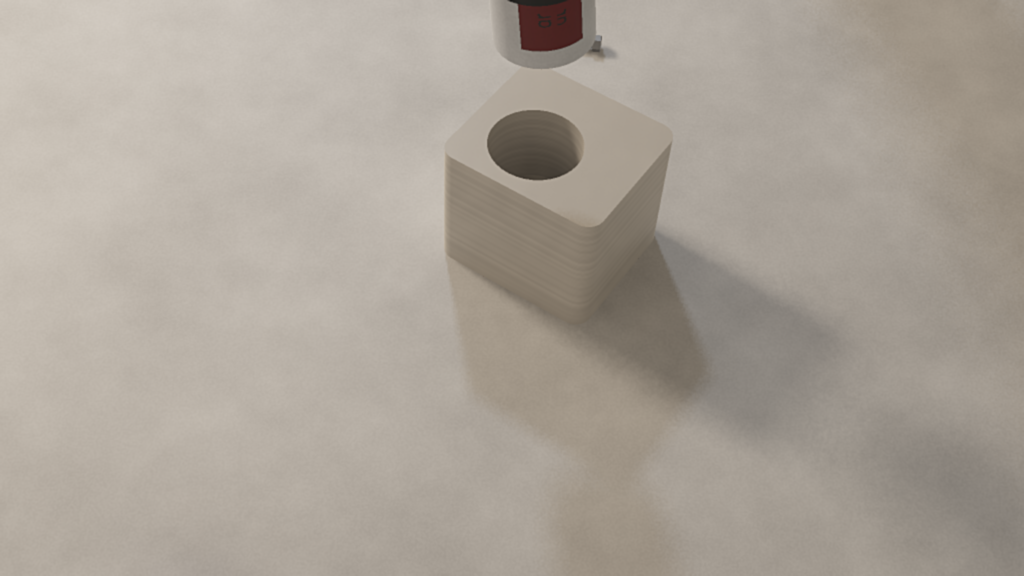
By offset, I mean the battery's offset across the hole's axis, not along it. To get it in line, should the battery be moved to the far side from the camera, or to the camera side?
To the camera side, 5 mm.
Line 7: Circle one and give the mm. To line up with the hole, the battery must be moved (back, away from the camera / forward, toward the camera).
Forward, toward the camera, 5 mm
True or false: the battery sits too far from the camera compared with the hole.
True
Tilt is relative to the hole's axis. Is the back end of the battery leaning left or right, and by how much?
Left, 6.1°
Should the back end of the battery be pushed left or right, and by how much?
Right, 6.1°
